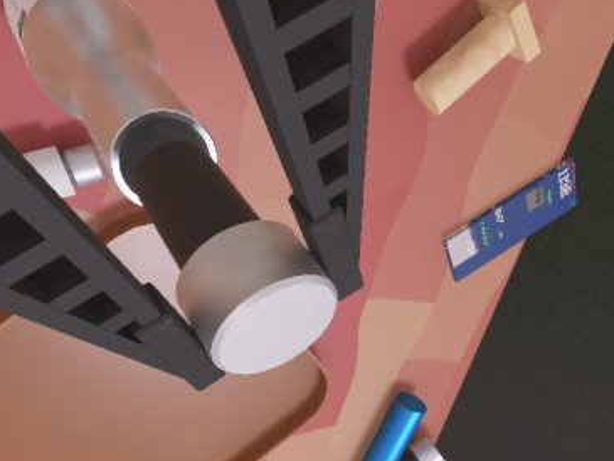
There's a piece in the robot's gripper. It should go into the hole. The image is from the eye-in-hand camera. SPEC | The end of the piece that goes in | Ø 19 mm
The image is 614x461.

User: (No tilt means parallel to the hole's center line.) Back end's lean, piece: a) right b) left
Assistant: a
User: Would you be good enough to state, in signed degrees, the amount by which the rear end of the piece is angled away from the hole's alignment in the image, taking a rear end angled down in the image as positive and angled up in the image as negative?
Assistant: +17°
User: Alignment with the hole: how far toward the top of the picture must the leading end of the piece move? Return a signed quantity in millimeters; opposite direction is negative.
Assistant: 0.0
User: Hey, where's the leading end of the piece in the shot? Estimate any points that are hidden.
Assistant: (174, 176)
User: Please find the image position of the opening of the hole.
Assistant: (166, 163)
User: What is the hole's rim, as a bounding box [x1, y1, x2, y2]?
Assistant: [118, 117, 210, 205]
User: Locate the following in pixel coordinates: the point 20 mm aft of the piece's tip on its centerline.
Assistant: (217, 239)
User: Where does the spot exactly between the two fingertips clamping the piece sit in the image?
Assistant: (274, 324)
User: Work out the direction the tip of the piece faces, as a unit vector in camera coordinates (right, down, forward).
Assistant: [-0.56, -0.75, 0.35]
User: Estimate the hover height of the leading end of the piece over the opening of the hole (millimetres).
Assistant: 6.8
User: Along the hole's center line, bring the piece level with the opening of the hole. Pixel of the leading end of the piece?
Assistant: (165, 163)
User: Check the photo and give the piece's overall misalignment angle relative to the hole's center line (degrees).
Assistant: 18
